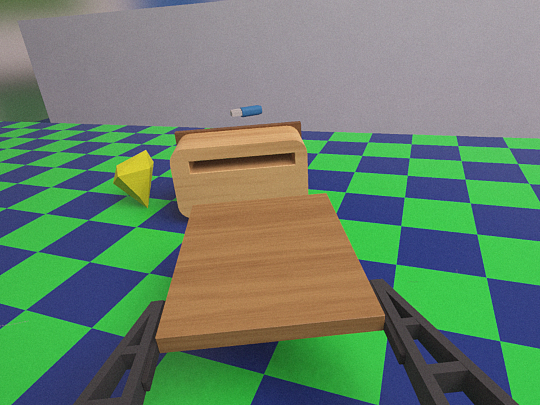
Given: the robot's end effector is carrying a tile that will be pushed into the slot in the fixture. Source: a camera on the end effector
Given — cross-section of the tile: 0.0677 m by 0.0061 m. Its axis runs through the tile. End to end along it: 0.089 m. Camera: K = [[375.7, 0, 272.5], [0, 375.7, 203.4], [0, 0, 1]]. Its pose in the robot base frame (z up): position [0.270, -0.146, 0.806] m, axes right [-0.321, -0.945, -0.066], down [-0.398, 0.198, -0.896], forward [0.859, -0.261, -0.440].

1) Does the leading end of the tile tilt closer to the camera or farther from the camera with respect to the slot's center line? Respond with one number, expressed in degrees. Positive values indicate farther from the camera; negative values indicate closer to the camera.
0
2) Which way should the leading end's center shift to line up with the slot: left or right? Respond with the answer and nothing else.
left
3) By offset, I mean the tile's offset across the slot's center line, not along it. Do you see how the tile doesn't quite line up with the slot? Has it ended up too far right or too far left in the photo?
It's ended up too far right.
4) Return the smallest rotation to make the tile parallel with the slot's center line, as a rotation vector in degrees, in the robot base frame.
[0, 0, 0]
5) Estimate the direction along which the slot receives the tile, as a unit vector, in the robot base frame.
[0.97, -0.26, 0.00]
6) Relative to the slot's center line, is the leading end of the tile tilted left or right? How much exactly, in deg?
0°
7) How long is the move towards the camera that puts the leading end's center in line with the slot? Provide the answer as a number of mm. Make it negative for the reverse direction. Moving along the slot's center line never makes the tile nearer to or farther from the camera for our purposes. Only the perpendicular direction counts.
-0.5
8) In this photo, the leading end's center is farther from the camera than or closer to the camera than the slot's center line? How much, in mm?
closer, 0.5 mm
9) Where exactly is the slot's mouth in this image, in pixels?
(242, 163)
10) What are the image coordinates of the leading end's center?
(260, 204)
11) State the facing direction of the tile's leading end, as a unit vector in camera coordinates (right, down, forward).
[-0.07, -0.43, 0.90]
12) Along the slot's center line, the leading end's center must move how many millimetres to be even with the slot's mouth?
63.9 mm
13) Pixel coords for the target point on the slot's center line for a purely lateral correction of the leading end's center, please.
(241, 205)
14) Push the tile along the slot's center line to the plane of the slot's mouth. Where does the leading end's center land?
(256, 162)
